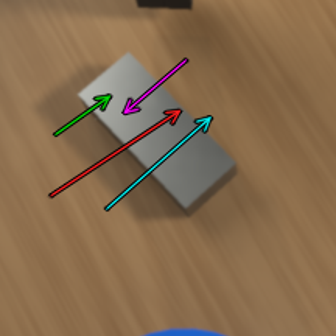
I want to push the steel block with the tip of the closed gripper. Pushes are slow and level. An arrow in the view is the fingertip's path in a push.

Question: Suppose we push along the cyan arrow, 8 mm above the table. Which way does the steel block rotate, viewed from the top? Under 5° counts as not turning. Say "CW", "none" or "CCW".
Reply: CCW
